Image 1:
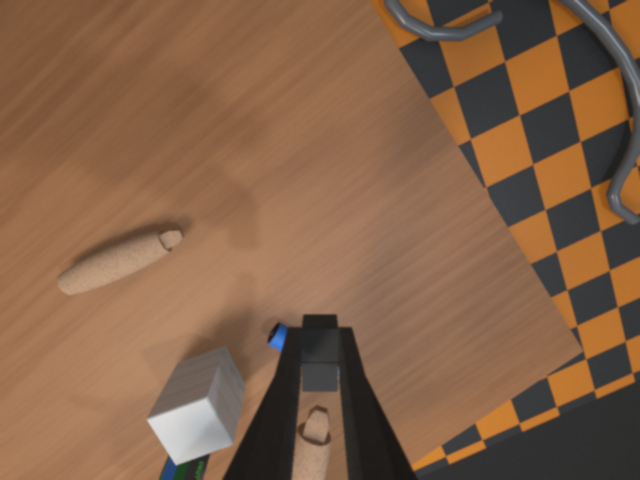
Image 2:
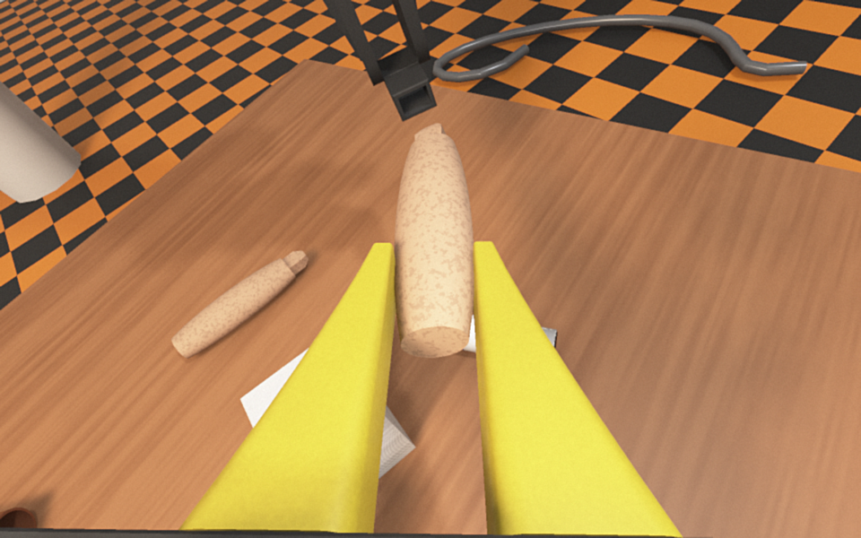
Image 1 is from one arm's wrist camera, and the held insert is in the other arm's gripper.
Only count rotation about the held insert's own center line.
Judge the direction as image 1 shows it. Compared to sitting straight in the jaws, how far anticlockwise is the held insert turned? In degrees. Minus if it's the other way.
-22.6
